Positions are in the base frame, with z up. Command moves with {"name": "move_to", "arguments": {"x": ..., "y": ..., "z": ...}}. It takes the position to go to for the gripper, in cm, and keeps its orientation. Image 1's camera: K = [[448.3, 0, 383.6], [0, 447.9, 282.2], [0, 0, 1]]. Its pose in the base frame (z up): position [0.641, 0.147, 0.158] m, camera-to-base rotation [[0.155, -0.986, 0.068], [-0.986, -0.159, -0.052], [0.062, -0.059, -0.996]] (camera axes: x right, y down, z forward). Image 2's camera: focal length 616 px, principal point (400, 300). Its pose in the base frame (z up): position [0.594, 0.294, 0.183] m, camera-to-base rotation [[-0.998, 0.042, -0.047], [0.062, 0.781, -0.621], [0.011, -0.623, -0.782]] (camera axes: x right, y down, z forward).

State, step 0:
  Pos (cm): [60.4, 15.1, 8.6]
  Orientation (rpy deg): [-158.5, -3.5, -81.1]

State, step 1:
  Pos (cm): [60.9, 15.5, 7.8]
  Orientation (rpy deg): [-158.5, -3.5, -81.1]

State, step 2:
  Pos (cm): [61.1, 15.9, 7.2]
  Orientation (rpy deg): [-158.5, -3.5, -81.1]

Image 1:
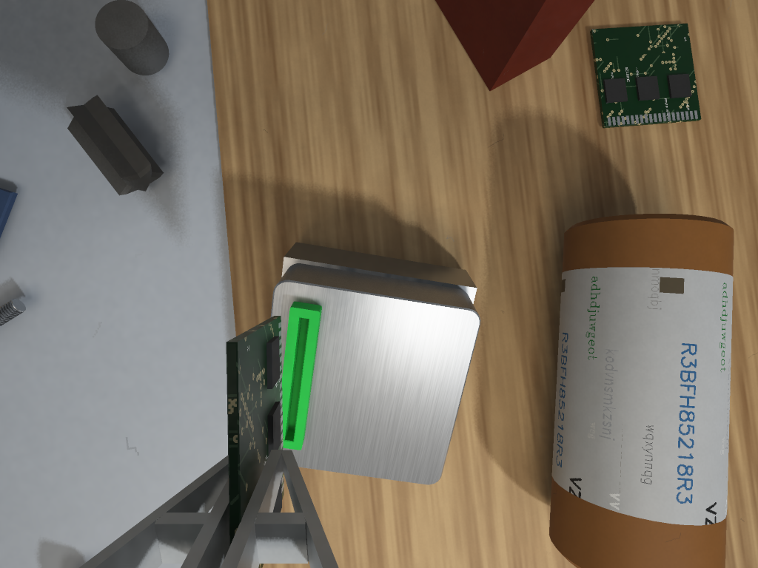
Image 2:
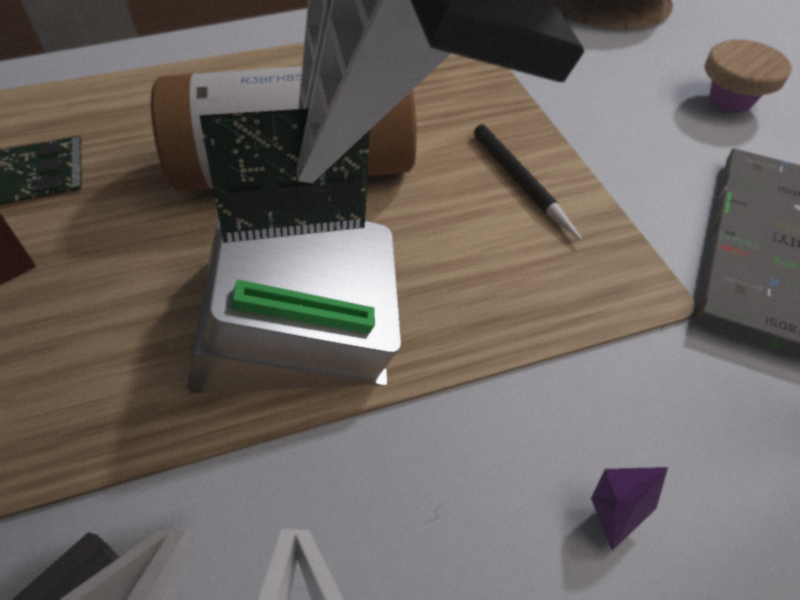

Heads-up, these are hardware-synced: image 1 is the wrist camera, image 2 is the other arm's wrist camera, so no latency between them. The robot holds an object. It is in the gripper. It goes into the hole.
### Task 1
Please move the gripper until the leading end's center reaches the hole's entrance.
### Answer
{"name": "move_to", "arguments": {"x": 61.1, "y": 15.9, "z": 3.9}}
